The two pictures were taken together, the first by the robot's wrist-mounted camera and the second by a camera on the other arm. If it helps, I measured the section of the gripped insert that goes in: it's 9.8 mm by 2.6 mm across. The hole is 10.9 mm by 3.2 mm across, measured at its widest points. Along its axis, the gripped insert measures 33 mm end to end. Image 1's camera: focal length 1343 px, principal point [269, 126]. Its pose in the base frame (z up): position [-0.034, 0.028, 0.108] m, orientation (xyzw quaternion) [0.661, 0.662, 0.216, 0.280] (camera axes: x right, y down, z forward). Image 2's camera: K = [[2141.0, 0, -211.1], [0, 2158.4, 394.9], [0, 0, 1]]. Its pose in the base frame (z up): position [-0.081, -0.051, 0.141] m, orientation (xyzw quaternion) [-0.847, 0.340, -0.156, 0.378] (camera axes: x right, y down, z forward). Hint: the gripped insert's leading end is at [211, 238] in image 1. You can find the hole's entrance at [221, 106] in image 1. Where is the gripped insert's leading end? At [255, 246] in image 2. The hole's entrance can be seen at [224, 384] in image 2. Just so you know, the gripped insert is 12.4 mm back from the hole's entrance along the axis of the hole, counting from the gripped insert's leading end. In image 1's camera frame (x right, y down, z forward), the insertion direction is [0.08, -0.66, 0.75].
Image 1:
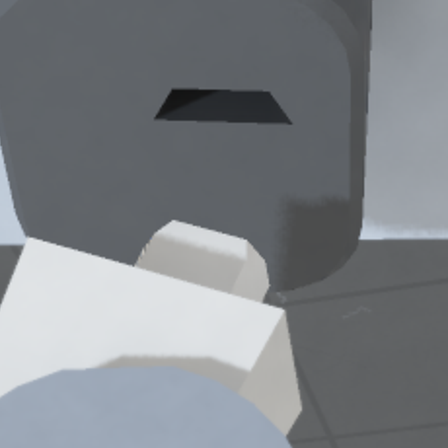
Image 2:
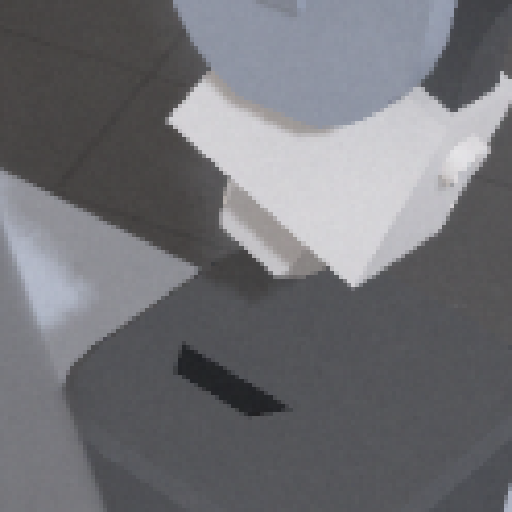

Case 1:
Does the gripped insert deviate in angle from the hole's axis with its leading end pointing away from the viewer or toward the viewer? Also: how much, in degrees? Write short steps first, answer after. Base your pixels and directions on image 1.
If it were straight, the gripped insert would be seen about 47° from end-on
It's seen about 61° from end-on
Its back end leans 61 - 47 = 14° away from the viewer, so its leading end points toward the viewer
Answer: 14 degrees toward
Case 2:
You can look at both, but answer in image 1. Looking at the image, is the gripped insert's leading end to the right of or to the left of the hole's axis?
right
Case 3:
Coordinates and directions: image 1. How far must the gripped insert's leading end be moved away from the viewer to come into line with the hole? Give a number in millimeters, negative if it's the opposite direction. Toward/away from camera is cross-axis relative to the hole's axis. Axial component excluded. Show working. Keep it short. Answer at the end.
Image 1: leading end at [211, 238], hole at [221, 106]
Image 2: leading end at [255, 246], hole at [224, 384]
Let g be the gap along the axis, d the offset away from image 1's camera, and s the offset to the right in image 1
s ≈ 0.9 mm
In image 1 it looks 9.3 mm out along the axis: 0.65 g + 0.76 d = 9.3
In image 2 it looks 0.4 mm across the axis (right is positive): 0.65 d - 0.76 s = 0.4
Solving: g = 12.4 mm, d = 1.7 mm
Answer: -1.7
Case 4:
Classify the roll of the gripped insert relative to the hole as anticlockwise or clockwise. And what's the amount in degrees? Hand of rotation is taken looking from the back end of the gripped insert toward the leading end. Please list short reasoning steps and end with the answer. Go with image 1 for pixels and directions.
Across its leading end, its midline runs from [162, 225] to [262, 252]
Matched to the hole, that would run from [162, 224] to [262, 253]
So it's rolled about 2° anticlockwise
Answer: 2 degrees anticlockwise
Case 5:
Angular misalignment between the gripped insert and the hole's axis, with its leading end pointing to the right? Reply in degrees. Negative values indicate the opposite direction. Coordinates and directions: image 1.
15
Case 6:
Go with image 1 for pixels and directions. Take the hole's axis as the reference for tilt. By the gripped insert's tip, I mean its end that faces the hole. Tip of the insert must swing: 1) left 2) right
1
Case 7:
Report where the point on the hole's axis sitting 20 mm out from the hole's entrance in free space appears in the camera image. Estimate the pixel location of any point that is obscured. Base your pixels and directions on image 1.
[187, 304]
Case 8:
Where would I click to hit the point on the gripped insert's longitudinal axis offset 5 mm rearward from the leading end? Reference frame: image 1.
[182, 296]
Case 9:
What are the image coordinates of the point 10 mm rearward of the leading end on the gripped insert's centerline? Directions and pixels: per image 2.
[322, 150]
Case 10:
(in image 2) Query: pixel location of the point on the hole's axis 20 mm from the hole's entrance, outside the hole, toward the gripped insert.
[263, 175]
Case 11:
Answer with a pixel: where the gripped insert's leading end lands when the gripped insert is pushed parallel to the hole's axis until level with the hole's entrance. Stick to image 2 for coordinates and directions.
[231, 371]
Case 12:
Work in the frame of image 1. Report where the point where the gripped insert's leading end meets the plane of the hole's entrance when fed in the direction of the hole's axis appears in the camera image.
[230, 123]
